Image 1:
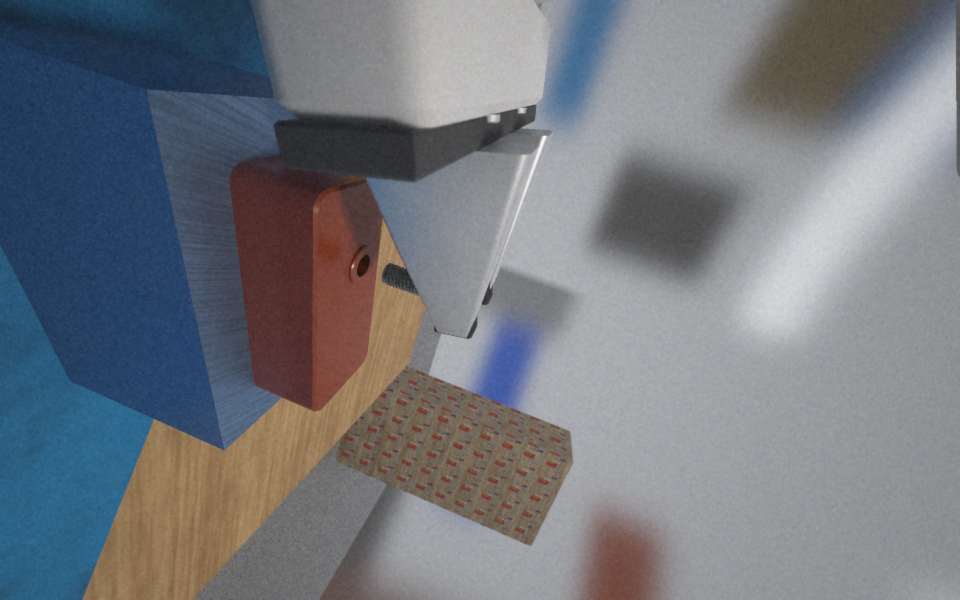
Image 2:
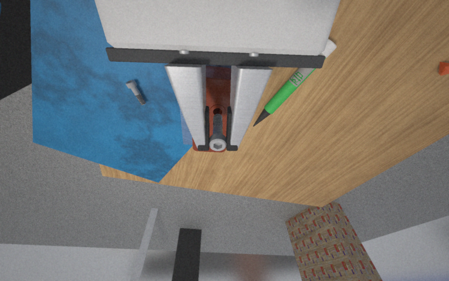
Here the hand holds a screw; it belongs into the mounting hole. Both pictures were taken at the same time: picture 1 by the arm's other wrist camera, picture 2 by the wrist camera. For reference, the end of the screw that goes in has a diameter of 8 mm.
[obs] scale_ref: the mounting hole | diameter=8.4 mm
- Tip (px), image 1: (386, 272)
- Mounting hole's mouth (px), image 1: (363, 265)
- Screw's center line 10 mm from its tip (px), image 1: (412, 282)
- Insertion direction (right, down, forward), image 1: [-0.93, -0.34, 0.10]
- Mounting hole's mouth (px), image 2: (217, 112)
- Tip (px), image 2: (217, 117)
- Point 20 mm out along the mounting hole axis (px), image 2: (217, 125)
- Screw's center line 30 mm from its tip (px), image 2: (217, 141)
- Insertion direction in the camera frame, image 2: [-0.03, -0.69, 0.72]
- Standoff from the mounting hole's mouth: 9.0 mm
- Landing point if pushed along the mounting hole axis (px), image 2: (217, 111)
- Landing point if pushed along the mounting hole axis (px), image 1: (363, 264)
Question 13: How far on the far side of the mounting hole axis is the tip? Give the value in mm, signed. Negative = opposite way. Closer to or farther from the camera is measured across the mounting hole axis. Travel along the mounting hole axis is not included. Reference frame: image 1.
-0.3
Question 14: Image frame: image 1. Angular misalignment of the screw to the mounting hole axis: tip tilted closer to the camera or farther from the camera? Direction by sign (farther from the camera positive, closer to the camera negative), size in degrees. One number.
0
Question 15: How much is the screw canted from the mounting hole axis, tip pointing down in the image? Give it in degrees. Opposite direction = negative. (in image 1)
0
